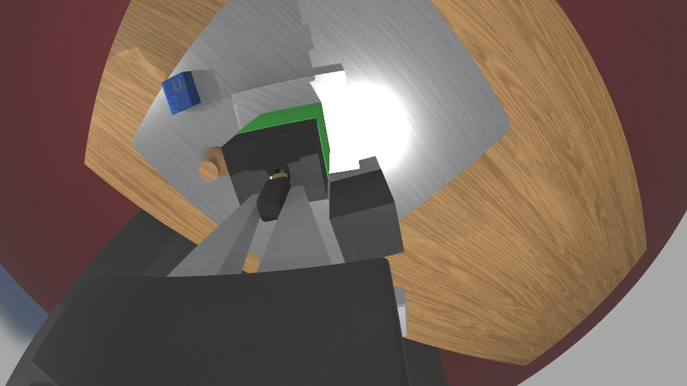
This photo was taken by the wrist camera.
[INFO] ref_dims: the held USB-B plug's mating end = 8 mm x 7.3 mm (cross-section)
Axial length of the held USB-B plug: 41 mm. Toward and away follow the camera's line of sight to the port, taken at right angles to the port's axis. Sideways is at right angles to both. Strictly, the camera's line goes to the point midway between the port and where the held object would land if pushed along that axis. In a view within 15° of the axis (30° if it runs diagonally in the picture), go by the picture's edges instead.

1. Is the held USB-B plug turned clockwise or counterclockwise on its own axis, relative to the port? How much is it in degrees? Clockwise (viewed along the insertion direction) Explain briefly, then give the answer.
Across its tip, its midline runs from (275, 180) to (288, 177)
Matched to the port, that would run from (275, 180) to (288, 178)
So it's rolled about 2° counterclockwise
Answer: 2° counterclockwise

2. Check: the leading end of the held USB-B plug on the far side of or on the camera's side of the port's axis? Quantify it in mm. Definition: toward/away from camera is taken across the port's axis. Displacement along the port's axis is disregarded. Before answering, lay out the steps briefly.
Tip at (281, 179), port at (282, 175)
Gap along the axis ≈ 3.9 mm
Pushed straight in, it lands at (283, 176)
Its miss has a component of 0.9 px away from the camera
Scale that way ≈ 1.58 px/mm
Offset = 0.9 / 1.58 = 0.6 mm
Answer: 0.6 mm to the far side

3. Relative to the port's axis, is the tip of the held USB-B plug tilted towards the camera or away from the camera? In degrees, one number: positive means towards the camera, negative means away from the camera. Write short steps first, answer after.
Tip at (281, 179)
30 mm back along its center line: (273, 201)
If it were straight, that would be at (271, 206)
The difference has a component of 5.3 px towards the camera
At about 1.84 px/mm, that's 5.3 / 1.84 = 2.9 mm
Its tail end leans asin(2.9 / 30) = 6° that way, so its tip points away from the camera
Answer: -6
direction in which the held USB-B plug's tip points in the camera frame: [-0.08, -0.36, 0.93]
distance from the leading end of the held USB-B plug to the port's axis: 0.7 mm
